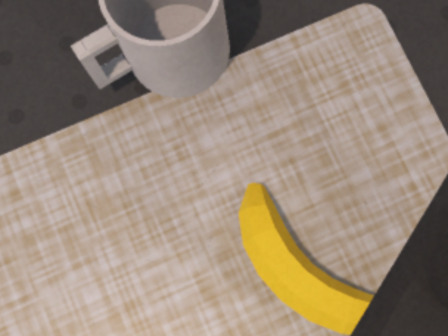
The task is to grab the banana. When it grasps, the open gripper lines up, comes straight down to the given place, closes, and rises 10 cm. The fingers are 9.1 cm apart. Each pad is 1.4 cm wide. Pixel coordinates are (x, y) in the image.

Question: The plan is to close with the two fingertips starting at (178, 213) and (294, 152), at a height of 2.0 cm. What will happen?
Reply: The fingers miss it, and close on air.
